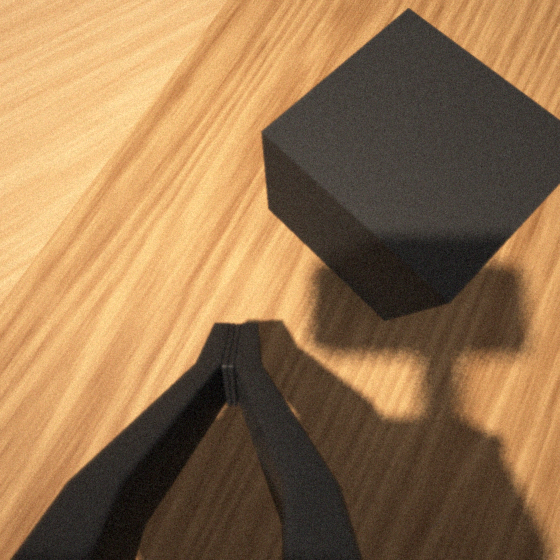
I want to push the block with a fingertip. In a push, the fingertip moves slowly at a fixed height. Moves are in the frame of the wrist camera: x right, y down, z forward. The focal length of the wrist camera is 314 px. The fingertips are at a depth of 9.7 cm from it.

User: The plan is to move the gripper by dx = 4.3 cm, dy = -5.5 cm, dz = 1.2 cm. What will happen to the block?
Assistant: It slides, and turns clockwise by about 20° (seen from above).
